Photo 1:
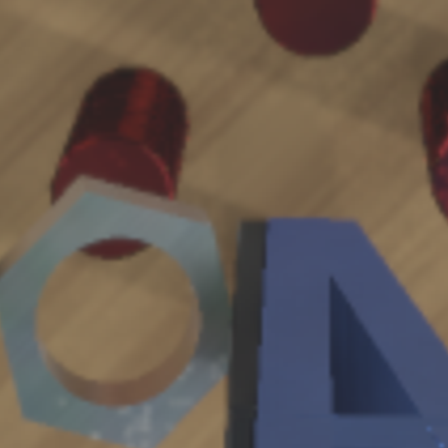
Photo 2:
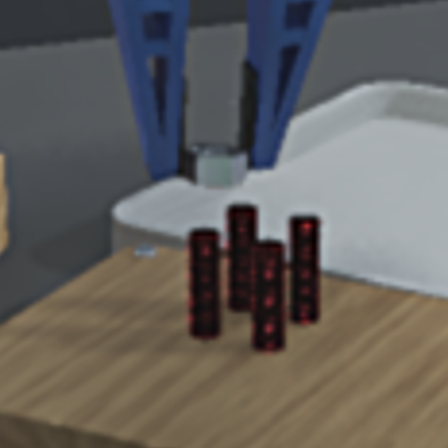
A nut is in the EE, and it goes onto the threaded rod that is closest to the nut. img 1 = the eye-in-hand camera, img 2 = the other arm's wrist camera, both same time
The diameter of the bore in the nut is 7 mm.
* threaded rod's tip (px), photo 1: (110, 198)
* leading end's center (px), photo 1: (112, 300)
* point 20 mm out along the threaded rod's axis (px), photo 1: (79, 309)
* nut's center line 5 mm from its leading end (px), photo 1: (117, 321)
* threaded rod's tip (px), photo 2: (204, 232)
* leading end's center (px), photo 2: (212, 180)
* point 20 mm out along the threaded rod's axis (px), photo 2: (203, 117)
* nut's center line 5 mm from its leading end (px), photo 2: (214, 150)
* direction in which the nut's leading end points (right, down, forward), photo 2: [-0.08, 0.97, 0.24]
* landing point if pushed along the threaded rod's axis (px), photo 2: (212, 236)
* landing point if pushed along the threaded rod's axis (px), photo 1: (125, 246)
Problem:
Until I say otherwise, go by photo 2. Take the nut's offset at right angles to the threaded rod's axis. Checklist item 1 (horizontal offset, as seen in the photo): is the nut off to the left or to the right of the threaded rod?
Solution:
Right
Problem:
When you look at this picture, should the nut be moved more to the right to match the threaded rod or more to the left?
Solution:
left
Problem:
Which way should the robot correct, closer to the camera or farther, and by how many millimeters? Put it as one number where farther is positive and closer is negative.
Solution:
+1.9 mm
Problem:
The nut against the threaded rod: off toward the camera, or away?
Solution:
toward the camera
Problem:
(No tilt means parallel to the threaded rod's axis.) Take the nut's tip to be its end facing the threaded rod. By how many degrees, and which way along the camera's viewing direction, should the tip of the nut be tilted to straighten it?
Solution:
6° away from the camera
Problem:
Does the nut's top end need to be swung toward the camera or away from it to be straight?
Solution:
The top end needs to be swung toward the camera.
